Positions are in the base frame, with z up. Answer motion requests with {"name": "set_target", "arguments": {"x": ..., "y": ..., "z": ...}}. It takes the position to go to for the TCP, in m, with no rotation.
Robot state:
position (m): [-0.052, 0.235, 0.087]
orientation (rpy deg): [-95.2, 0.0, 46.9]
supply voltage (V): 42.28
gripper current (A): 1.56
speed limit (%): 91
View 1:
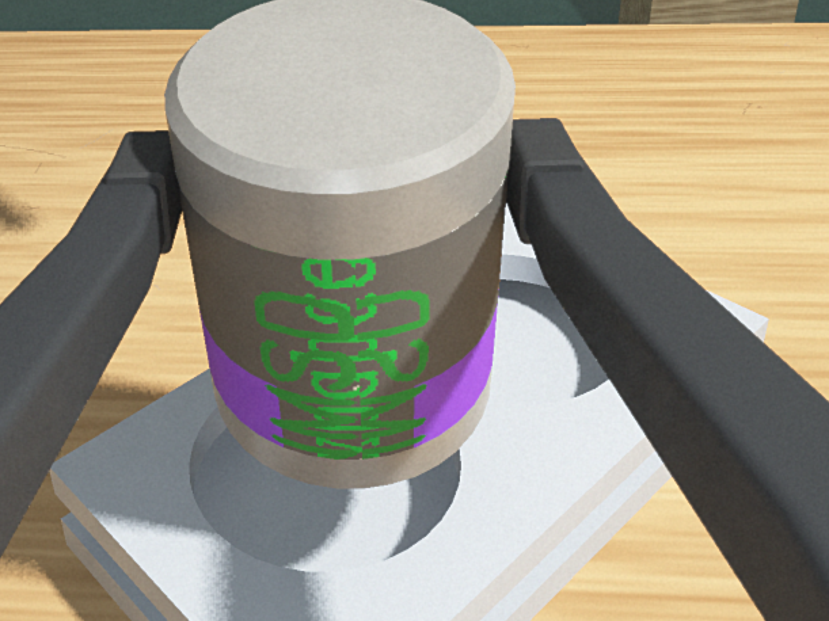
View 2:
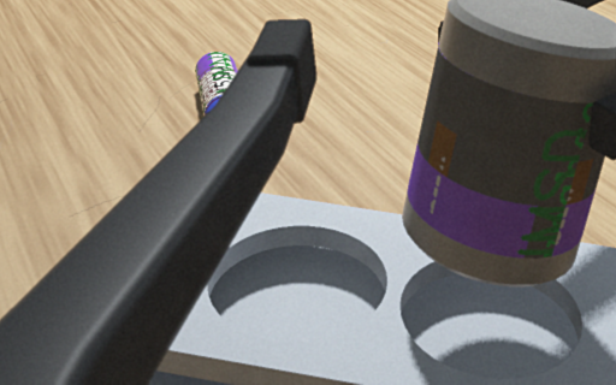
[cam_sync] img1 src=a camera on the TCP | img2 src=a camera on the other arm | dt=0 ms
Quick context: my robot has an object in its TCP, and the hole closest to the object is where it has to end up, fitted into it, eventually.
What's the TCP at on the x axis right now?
-0.052 m
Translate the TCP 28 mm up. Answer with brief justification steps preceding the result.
Now at [-0.052, 0.235, 0.087]
Move by [0.000, 0.000, 0.028]
x: -0.052 + 0.000 = -0.052
y: 0.235 + 0.000 = 0.235
z: 0.087 + 0.028 = 0.115
So: {"name": "set_target", "arguments": {"x": -0.052, "y": 0.235, "z": 0.115}}
